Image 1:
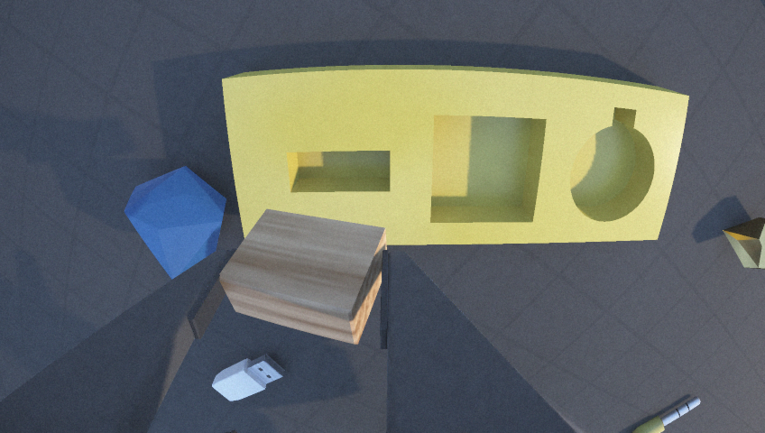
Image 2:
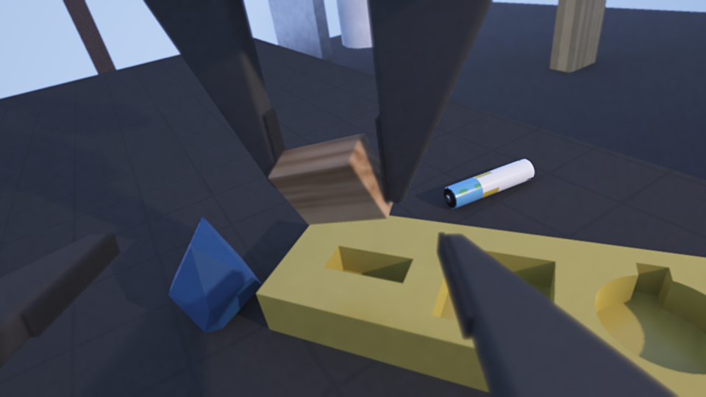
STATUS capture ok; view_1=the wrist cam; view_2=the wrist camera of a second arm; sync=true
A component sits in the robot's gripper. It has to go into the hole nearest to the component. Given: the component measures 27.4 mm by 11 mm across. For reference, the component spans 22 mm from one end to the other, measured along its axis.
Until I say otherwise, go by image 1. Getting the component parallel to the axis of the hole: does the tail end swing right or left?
Right
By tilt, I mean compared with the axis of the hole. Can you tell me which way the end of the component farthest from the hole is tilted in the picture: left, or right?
Left
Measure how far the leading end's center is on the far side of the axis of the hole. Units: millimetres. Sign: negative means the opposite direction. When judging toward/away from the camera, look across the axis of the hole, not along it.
5
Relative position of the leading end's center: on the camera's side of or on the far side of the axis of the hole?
Far side
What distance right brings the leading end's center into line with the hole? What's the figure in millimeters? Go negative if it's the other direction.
-2
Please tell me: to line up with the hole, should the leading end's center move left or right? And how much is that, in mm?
2 mm left
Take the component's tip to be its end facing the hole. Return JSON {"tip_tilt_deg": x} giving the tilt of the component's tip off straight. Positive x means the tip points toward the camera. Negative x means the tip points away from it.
{"tip_tilt_deg": 20.1}
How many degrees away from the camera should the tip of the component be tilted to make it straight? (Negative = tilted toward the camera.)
20.1°
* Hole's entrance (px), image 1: (338, 171)
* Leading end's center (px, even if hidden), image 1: (327, 235)
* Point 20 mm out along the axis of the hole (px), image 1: (327, 200)
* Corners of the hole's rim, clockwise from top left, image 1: (286, 152), (389, 150), (390, 191), (290, 192)
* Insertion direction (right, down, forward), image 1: [0.02, -0.43, 0.90]
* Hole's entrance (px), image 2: (368, 263)
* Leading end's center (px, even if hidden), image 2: (352, 208)
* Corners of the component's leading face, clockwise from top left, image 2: (322, 199), (396, 191), (387, 218), (311, 224)
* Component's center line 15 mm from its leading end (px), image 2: (326, 172)
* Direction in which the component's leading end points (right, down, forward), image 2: [0.47, 0.65, 0.59]
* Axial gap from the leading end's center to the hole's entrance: 27 mm
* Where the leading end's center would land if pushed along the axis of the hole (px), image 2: (363, 274)
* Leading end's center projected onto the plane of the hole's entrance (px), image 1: (340, 190)
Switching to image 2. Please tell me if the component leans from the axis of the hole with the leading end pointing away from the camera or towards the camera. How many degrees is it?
6.6° away
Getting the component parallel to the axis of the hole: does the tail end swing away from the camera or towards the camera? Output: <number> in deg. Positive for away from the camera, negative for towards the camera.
6.6
